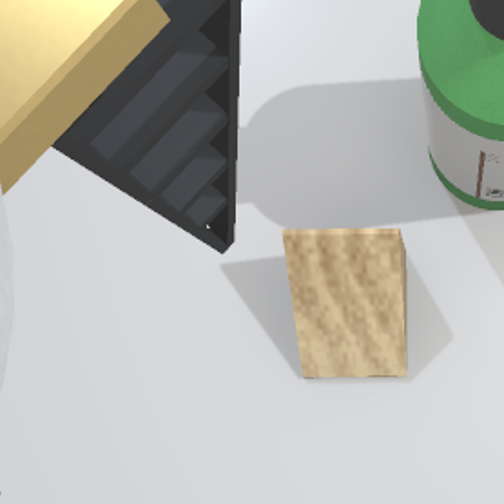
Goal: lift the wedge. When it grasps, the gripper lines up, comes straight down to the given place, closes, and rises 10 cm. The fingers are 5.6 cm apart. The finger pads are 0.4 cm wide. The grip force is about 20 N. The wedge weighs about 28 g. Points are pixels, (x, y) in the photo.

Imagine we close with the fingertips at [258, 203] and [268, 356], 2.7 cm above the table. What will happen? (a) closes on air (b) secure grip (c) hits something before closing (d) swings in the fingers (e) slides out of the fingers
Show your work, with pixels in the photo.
Way in: clear.
Between the pads: nothing. They close 0.7 cm to the side of it.
Answer: a
